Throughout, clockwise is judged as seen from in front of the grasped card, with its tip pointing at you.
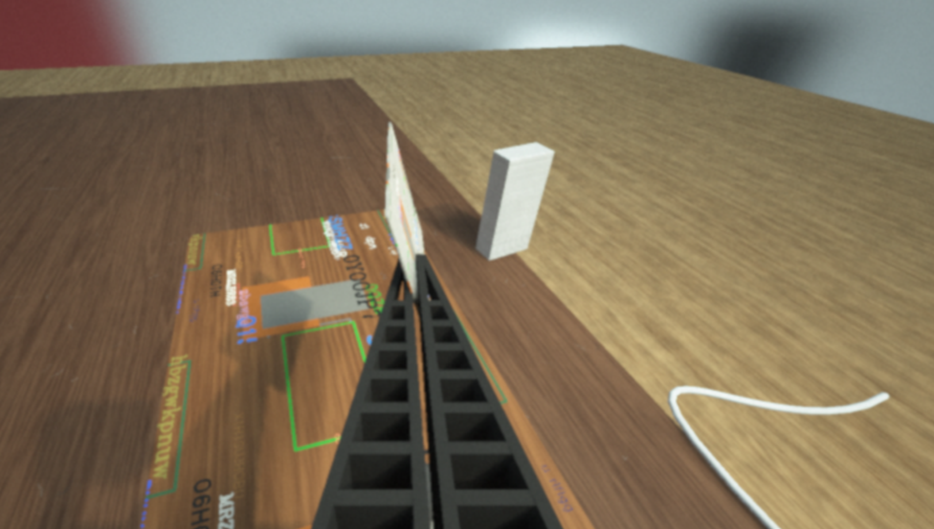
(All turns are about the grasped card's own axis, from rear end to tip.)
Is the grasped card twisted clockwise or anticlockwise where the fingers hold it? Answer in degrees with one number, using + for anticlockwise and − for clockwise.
-16
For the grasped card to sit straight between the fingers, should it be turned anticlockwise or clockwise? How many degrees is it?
16° anticlockwise
